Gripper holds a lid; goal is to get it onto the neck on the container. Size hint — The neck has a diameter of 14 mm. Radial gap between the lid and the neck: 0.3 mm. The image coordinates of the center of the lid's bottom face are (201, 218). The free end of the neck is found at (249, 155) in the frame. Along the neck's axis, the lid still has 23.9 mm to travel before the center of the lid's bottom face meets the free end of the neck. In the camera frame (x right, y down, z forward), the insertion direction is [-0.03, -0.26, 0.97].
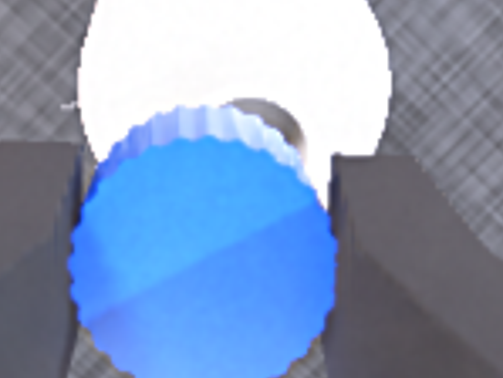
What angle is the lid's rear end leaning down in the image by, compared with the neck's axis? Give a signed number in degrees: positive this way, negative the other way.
-4

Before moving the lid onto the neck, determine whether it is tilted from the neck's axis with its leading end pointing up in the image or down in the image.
down

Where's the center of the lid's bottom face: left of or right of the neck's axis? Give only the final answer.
left

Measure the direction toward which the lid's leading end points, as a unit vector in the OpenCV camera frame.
[-0.02, -0.18, 0.98]

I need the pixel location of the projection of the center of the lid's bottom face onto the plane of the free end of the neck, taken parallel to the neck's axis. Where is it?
(195, 151)

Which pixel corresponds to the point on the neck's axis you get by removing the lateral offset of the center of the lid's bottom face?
(264, 223)
